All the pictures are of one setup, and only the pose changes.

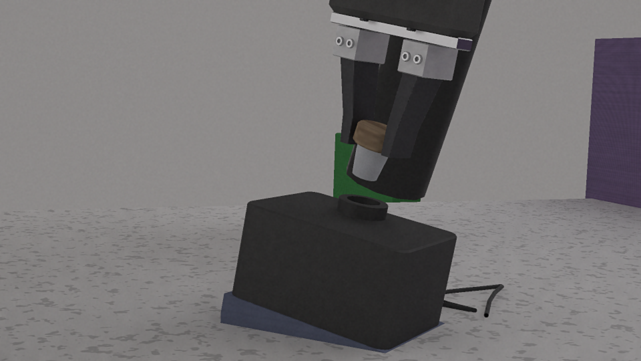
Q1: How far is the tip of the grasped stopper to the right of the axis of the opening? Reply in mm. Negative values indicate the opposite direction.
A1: -2.2
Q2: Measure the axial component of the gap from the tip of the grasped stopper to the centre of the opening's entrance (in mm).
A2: 13.0

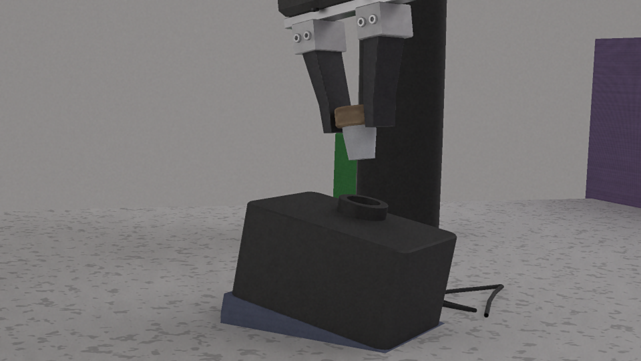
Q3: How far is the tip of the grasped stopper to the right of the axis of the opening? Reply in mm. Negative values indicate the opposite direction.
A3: -5.3
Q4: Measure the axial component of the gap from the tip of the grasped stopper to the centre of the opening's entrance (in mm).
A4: 23.4

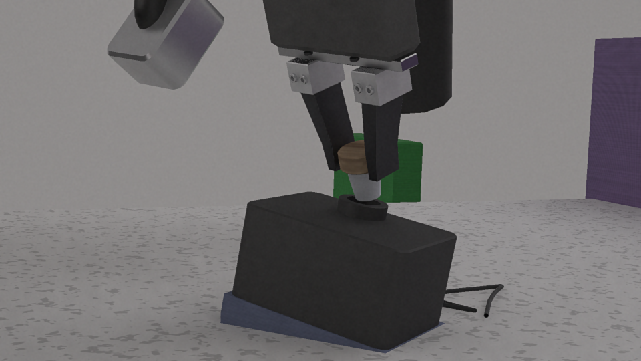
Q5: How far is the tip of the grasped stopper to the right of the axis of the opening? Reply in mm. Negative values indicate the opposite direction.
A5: 1.8
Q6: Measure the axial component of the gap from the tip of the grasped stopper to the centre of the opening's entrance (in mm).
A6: 2.9

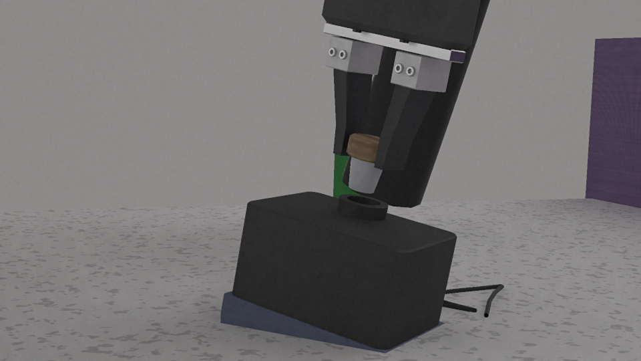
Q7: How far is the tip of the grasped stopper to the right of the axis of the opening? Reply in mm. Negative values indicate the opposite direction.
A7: -2.5
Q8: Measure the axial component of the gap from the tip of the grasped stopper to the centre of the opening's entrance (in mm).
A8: 6.5

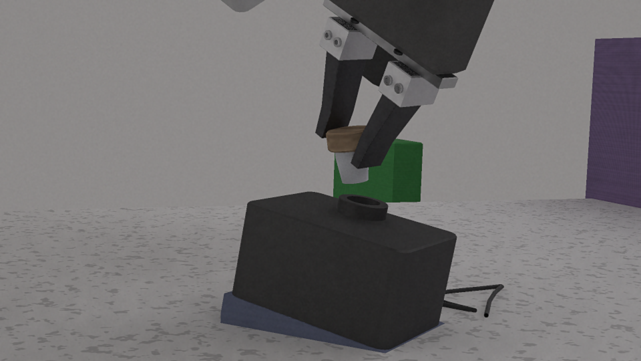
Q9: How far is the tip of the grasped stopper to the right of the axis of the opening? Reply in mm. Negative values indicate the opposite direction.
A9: -6.5
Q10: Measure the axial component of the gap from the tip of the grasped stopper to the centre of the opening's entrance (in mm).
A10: 11.4

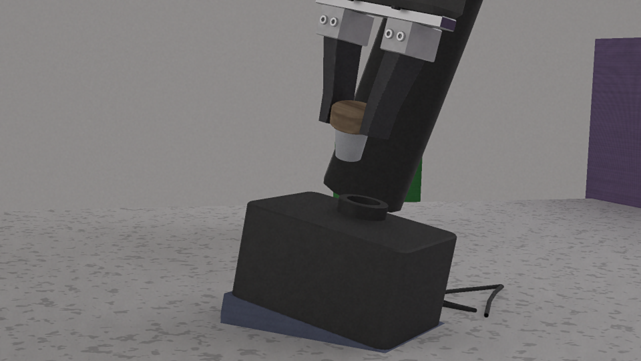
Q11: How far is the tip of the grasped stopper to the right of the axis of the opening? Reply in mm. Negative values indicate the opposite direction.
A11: -12.9
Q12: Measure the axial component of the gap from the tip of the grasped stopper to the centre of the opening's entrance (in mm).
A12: 22.0
